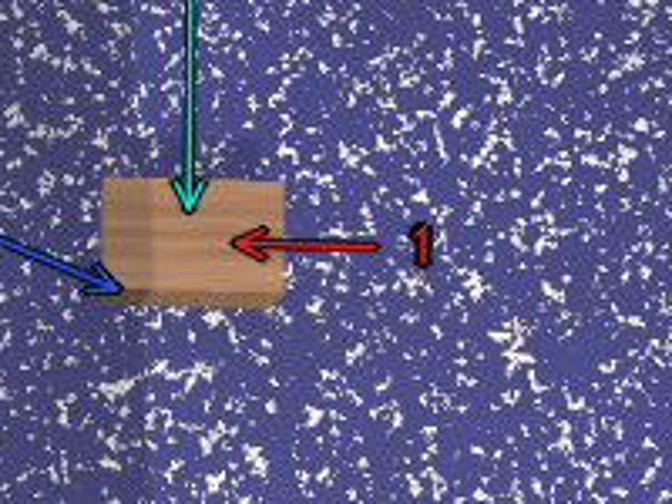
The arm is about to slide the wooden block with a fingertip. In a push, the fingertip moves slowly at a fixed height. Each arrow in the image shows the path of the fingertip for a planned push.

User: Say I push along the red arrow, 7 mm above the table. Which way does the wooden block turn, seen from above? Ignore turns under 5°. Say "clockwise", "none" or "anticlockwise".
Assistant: none
